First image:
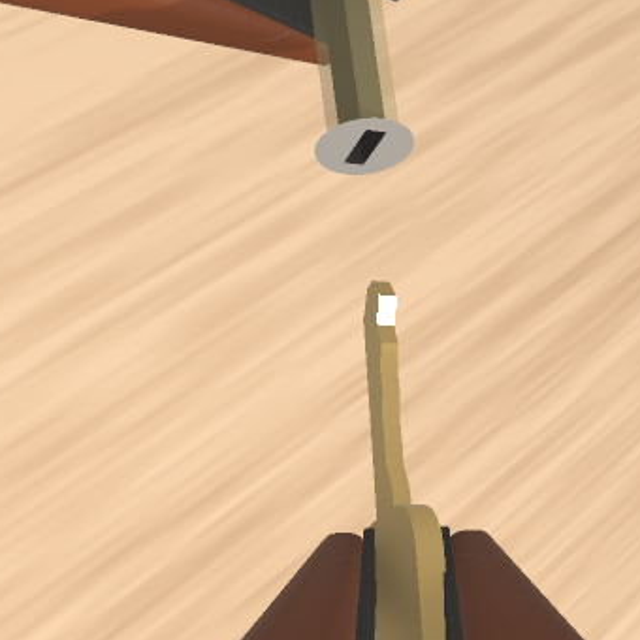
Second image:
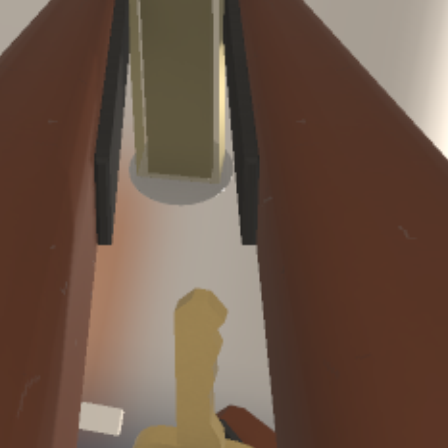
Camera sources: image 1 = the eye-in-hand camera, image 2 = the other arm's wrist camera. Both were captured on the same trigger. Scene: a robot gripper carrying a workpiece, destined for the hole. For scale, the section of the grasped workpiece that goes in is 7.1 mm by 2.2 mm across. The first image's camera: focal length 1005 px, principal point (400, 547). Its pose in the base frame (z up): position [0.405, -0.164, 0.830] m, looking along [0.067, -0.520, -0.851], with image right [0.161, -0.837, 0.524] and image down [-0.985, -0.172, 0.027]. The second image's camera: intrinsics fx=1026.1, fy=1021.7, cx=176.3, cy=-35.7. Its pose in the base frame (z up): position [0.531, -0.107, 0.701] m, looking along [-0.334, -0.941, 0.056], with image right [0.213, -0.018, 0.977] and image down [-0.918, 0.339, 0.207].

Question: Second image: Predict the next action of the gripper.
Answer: Swing the workpiece's rear end 4.0° away from the camera, pivoting on its leading end. Roll it 6.6° clockwise, as seen from its rear end. Move the workpiece 2.3 mm left and 2.5 mm away from the camera. Then guide it straight in.

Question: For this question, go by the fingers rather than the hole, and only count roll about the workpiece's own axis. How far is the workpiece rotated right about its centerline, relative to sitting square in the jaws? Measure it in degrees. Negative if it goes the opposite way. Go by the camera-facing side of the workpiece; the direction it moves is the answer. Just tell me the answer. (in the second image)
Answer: +18.8
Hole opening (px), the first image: (364, 147)
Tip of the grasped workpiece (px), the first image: (378, 285)
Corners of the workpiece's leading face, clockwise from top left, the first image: (372, 280), (389, 282), (384, 289), (367, 288)
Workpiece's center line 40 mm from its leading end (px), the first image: (400, 603)
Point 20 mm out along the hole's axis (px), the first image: (384, 291)
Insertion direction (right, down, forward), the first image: [-0.13, -0.98, 0.16]
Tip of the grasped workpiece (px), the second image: (201, 294)
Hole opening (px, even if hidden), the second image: (181, 167)
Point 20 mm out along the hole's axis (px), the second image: (184, 278)
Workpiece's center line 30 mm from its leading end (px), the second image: (202, 445)
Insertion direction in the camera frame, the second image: [-0.02, -0.86, -0.52]
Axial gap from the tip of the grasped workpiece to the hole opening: 20.5 mm
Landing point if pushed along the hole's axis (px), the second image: (199, 181)
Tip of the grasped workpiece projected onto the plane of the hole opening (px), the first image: (357, 134)

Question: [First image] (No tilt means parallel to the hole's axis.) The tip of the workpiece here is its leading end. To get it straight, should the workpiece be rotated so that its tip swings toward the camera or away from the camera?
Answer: Toward the camera
